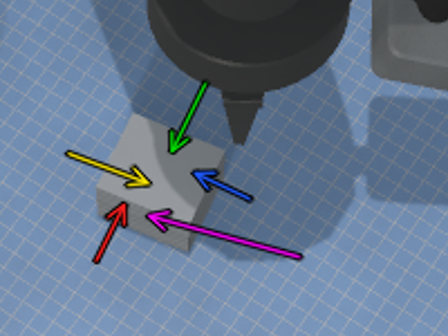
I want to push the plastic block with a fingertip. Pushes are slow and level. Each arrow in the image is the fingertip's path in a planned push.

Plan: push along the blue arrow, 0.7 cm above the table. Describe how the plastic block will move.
It slides, and turns counterclockwise by about 25° (seen from above).
